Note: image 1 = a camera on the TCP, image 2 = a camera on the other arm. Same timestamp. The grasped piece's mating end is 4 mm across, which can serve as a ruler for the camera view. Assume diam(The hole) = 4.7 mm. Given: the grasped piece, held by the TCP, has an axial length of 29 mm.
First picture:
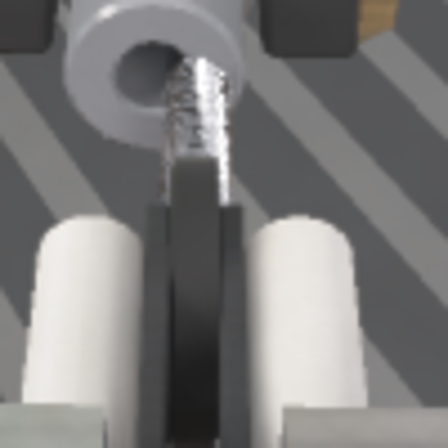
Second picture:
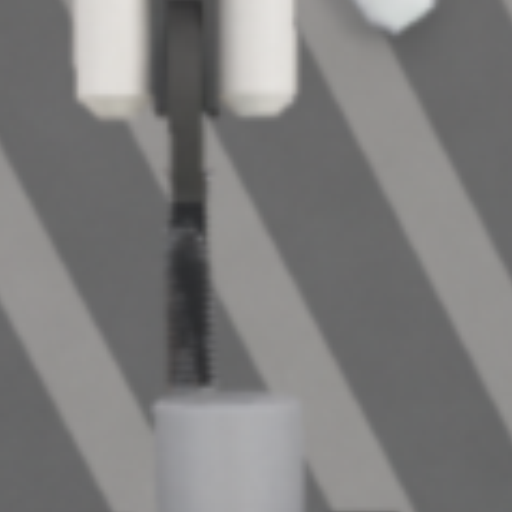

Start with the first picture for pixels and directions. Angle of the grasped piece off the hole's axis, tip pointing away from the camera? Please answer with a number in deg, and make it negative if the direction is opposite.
1
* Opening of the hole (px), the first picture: (153, 78)
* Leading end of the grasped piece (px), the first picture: (196, 85)
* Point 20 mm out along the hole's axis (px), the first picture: (145, 285)
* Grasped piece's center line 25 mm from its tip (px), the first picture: (194, 355)
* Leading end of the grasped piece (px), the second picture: (192, 388)
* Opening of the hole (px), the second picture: (227, 399)
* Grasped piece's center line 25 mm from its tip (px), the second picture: (185, 45)
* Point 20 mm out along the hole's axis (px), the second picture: (222, 126)
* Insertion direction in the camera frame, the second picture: [0.02, 0.99, 0.11]
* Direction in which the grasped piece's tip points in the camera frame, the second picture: [0.01, 0.99, 0.12]
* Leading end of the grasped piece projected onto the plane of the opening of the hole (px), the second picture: (192, 400)
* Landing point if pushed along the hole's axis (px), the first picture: (196, 78)
